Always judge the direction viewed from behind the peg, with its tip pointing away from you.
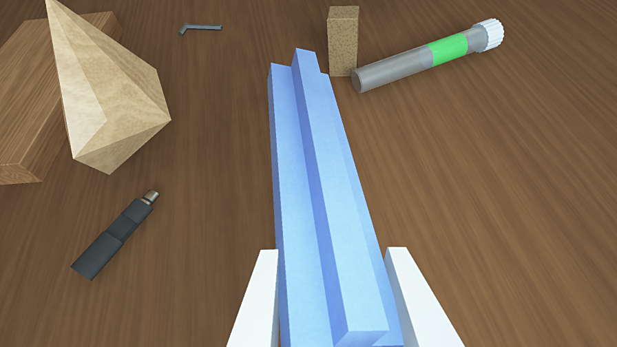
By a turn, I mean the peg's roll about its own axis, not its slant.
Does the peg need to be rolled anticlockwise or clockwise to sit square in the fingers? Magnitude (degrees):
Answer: Anticlockwise, 16.2 degrees
